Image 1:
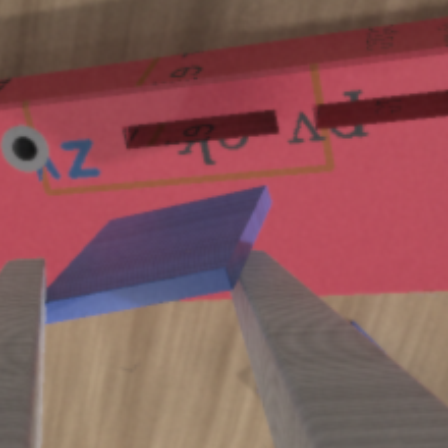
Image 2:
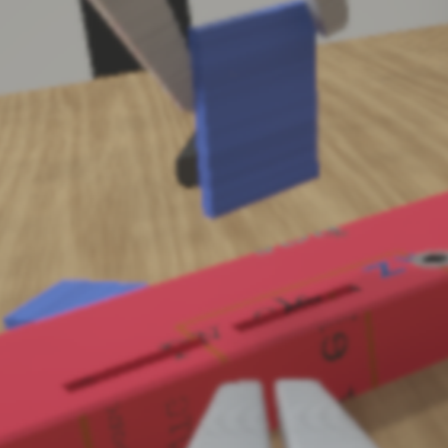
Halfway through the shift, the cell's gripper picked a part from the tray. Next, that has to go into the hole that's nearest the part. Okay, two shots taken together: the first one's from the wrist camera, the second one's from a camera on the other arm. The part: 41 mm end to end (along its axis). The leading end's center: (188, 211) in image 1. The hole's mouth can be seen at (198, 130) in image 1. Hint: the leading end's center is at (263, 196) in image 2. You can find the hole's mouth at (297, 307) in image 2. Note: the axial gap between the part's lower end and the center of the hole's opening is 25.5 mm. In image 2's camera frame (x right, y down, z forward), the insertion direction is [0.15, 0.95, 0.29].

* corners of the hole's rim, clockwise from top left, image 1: (121, 126), (275, 109), (279, 133), (126, 149)
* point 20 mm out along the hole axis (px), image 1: (178, 170)
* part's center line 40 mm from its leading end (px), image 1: (129, 295)
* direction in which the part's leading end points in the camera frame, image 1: [0.34, -0.20, 0.92]
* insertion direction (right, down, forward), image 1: [0.31, -0.36, 0.88]
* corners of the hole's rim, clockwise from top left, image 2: (229, 325), (349, 283), (363, 289), (241, 332)
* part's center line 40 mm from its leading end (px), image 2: (254, 18)
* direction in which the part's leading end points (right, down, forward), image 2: [0.08, 0.90, 0.44]
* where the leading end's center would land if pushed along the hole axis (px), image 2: (276, 302)
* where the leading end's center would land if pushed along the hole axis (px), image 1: (212, 154)
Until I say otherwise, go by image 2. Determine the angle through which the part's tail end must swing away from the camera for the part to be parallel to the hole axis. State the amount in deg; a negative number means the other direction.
+9
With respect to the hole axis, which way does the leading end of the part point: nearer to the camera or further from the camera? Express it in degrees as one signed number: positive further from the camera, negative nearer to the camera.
+9
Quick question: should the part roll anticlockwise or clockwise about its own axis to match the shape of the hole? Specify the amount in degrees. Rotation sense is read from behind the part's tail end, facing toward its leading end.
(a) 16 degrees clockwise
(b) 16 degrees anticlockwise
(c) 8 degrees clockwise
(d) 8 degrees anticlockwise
c
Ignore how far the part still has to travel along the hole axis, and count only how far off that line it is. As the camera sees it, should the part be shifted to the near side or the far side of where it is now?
the near side
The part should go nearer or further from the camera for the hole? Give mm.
Nearer, 4.2 mm.
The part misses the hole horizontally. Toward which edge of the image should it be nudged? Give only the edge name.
right
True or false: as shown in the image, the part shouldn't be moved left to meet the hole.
True
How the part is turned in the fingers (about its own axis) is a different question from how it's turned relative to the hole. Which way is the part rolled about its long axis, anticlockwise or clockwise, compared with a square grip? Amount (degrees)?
anticlockwise, 16 degrees
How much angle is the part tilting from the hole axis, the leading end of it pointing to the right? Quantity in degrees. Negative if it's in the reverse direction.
-4
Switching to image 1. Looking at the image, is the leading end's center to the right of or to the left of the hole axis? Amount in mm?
right, 4.7 mm
